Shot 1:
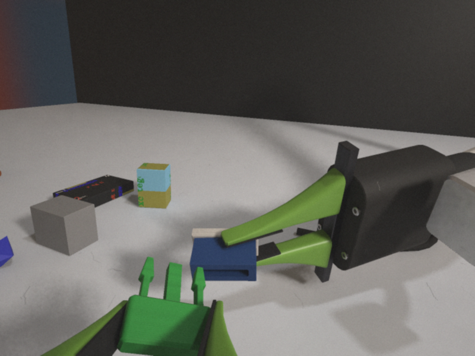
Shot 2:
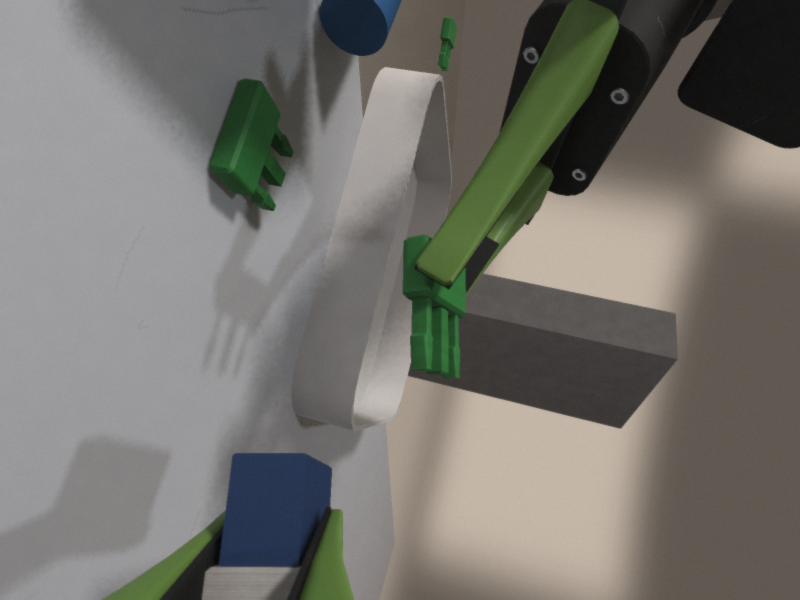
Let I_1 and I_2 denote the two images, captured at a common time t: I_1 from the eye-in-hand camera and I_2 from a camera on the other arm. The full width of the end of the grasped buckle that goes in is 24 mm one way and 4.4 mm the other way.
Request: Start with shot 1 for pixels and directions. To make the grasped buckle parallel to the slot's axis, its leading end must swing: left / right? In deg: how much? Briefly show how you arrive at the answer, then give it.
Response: Leading end at (174, 266)
30 mm back along its center line: (167, 345)
If it were straight, that would be at (154, 347)
The difference has a component of 12.9 px right
At about 3.41 px/mm, that's 12.9 / 3.41 = 3.8 mm
Its rear end leans asin(3.8 / 30) = 7° that way, so its leading end points left
Answer: 7 deg right
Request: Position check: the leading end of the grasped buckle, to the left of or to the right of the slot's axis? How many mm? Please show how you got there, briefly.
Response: Leading end at (174, 266), slot at (223, 273)
Gap along the axis ≈ 22.0 mm
Pushed straight in, it lands at (184, 226)
Its miss has a component of 45.7 px left
Scale that way ≈ 2.15 px/mm
Offset = 45.7 / 2.15 = 21.3 mm
Answer: 21.3 mm left
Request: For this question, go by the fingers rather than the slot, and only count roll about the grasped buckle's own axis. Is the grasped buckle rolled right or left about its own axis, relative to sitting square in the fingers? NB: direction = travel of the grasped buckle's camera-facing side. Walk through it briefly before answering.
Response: Across its leading end, its midline runs from (145, 260) to (201, 271)
Square in the fingers, that would run from (145, 269) to (202, 263)
So it's rolled about 25° right
Answer: Right
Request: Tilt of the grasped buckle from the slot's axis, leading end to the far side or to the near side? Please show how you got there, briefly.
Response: Leading end at (174, 266)
30 mm back along its center line: (167, 345)
If it were straight, that would be at (154, 347)
The difference has a component of 1.9 px to the near side
At about 1.72 px/mm, that's 1.9 / 1.72 = 1.1 mm
Its rear end leans asin(1.1 / 30) = 2° that way, so its leading end points to the far side
Answer: Far side
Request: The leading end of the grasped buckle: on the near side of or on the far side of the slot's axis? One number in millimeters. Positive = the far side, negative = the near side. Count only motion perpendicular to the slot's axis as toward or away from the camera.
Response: -27.9
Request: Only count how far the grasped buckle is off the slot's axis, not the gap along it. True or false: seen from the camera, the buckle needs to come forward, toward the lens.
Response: False
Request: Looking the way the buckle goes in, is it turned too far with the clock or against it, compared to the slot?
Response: With it
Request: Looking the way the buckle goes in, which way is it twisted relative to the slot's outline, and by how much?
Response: Clockwise, 25°
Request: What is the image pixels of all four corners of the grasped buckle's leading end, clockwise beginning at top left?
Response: (147, 256), (203, 267), (199, 275), (144, 264)
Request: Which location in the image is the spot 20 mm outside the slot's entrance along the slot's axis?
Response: (220, 310)
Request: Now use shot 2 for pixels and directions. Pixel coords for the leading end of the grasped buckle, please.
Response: (436, 374)
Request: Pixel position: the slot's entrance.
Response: (289, 460)
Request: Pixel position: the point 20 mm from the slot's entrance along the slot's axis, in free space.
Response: (297, 365)
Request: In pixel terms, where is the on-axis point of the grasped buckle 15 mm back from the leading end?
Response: (436, 315)
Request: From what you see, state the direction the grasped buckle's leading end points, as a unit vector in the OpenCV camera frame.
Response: [-0.02, 0.97, -0.25]
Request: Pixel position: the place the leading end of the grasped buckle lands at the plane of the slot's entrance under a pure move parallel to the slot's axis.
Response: (438, 466)
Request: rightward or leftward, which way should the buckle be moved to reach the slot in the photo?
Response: leftward
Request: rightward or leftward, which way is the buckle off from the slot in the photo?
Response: rightward
